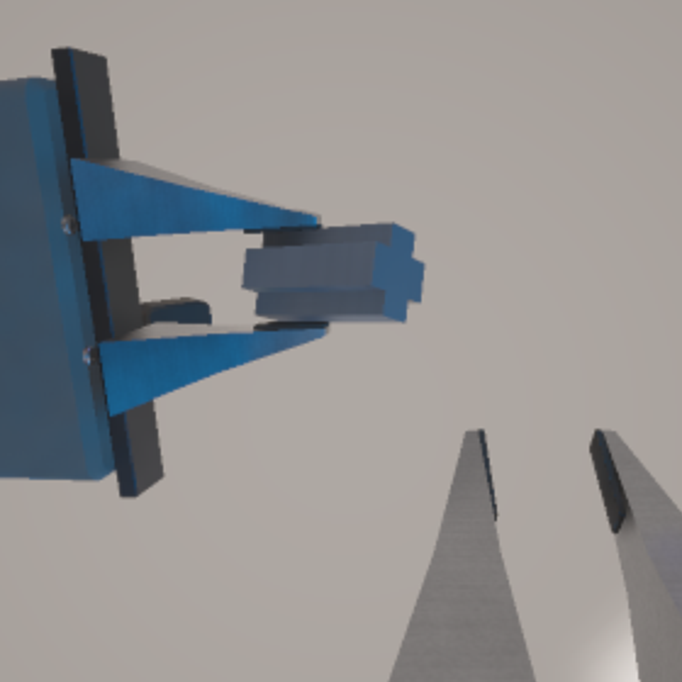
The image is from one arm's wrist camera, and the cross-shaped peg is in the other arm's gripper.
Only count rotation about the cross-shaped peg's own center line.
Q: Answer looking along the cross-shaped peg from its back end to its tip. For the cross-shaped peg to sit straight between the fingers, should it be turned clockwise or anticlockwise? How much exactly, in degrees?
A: Clockwise, 19 degrees

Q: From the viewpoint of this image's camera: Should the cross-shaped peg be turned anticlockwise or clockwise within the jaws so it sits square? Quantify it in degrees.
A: Anticlockwise, 19 degrees

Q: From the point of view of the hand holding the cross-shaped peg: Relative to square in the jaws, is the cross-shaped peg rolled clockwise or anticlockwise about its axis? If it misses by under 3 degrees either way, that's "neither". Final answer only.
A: Anticlockwise

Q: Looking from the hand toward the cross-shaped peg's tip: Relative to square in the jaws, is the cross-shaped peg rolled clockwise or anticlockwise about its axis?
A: Anticlockwise
